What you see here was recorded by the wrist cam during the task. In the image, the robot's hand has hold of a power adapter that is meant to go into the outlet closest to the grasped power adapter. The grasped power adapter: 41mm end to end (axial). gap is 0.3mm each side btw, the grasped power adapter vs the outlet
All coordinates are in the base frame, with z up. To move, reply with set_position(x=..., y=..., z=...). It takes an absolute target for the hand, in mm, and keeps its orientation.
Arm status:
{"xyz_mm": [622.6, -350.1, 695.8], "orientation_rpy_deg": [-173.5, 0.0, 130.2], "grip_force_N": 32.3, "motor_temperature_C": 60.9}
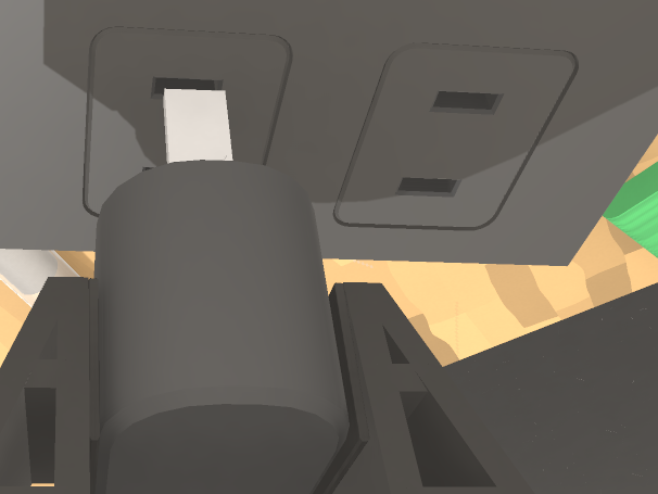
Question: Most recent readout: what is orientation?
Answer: [-173.5, 0.0, 130.2]
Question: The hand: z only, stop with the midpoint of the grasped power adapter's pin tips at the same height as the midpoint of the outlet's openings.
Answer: set_position(x=622.6, y=-350.1, z=691.6)
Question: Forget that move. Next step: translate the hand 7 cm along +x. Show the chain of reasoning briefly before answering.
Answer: Now at [622.6, -350.1, 695.8]
Move by [70.0, 0.0, 0.0]
x: 622.6 + 70.0 = 692.6
y: -350.1 + 0.0 = -350.1
z: 695.8 + 0.0 = 695.8
=> set_position(x=692.6, y=-350.1, z=695.8)
